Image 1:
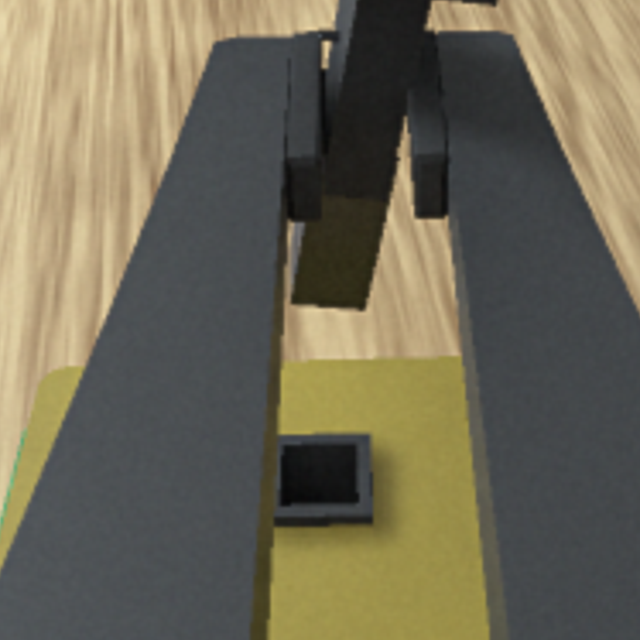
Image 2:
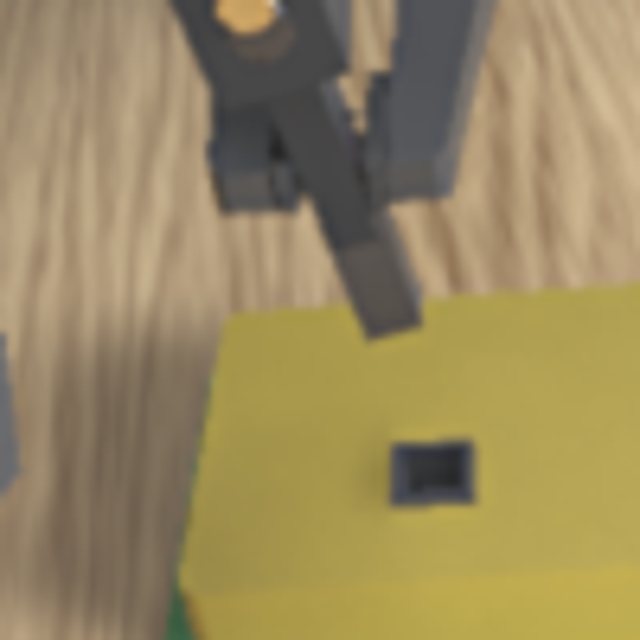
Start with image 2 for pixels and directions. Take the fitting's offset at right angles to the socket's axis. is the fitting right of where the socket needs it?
no

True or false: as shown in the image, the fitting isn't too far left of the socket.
False

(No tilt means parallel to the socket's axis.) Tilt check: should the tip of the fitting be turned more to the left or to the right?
left

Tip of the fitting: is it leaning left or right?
Right.
